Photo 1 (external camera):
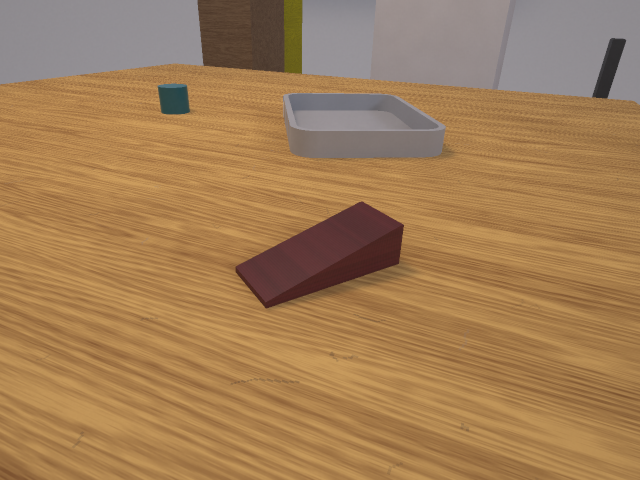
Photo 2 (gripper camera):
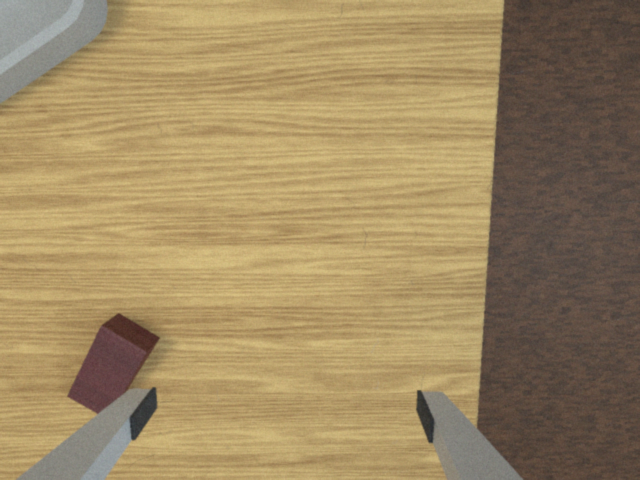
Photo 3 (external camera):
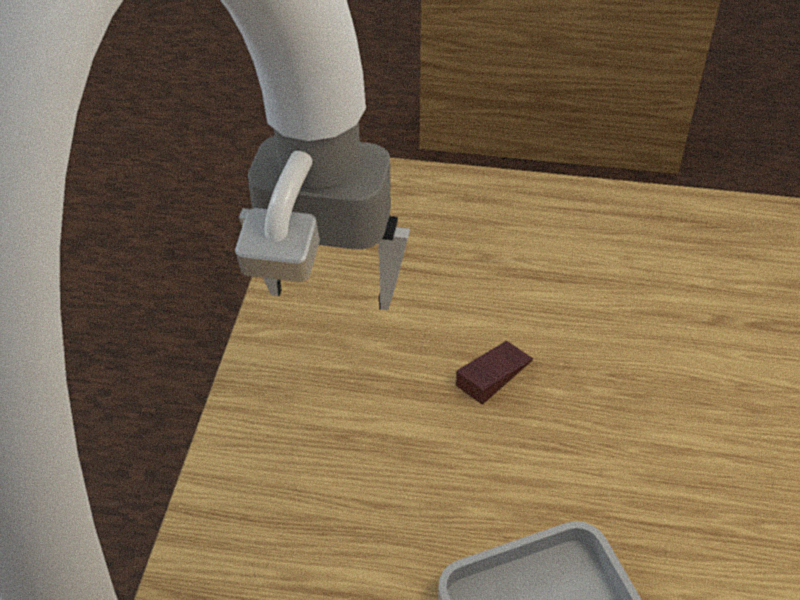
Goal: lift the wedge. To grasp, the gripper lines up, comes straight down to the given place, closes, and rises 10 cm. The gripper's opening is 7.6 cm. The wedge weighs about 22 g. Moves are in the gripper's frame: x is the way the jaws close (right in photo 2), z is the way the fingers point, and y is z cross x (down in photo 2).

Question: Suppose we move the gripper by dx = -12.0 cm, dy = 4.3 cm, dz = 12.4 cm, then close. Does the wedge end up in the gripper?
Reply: Yes
